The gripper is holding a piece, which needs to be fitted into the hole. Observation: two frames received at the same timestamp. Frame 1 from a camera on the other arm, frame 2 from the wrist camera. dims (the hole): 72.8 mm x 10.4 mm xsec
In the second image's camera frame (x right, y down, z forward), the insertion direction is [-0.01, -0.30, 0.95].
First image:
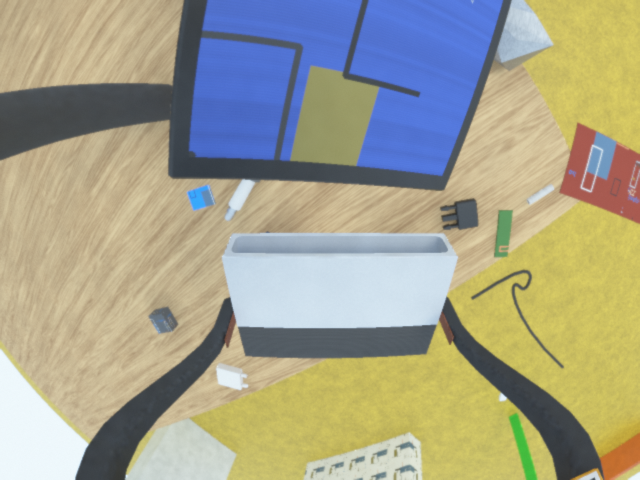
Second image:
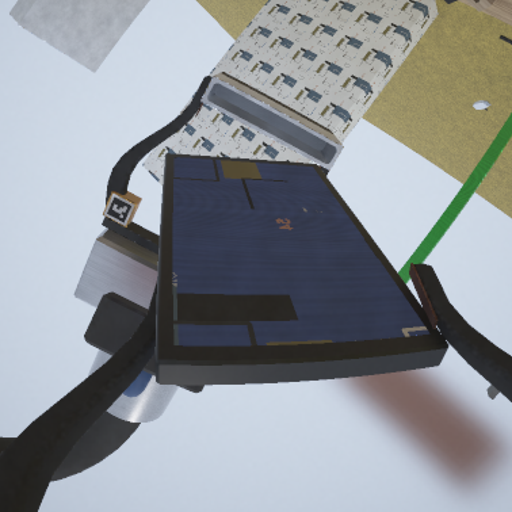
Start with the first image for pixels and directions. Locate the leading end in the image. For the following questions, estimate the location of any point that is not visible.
(326,176)
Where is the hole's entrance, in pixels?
(341,244)
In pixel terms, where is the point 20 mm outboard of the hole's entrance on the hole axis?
(343,188)
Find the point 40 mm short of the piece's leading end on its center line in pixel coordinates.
(372,4)
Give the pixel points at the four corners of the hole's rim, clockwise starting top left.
(236,236), (440,236), (450,252), (229,253)
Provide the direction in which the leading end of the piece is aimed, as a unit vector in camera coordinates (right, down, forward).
[-0.22, 0.81, 0.55]
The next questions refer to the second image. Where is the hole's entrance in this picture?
(273,123)
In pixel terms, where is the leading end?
(242,166)
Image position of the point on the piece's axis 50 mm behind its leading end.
(261,219)
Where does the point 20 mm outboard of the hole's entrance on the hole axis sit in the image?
(273,130)
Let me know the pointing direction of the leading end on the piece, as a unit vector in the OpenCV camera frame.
[-0.19, -0.42, 0.89]
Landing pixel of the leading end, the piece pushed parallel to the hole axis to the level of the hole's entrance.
(245,150)
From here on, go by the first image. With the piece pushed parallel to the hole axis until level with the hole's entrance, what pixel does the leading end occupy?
(325,281)
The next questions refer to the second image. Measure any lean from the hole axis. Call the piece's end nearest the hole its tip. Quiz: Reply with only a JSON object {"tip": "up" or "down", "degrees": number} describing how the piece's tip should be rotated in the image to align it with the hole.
{"tip": "down", "degrees": 7.7}
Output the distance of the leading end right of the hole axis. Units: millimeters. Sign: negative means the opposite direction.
-14
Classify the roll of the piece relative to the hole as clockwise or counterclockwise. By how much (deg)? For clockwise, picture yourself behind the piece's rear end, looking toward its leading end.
Counterclockwise, 20.9°
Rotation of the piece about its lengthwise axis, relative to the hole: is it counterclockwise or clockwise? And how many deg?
Counterclockwise, 20.9°
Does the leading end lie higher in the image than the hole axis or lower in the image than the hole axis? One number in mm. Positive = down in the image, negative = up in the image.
14
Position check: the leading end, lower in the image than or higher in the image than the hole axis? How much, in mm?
Lower, 14 mm
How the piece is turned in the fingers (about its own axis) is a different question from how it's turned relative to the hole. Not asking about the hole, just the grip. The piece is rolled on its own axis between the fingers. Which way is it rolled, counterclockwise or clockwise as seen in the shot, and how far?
Clockwise, 10.1°
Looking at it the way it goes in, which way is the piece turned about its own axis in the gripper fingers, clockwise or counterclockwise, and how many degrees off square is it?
10.1° clockwise
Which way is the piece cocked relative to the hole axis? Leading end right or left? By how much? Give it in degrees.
Left, 10.5°
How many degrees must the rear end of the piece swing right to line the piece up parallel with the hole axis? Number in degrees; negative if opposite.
-10.5
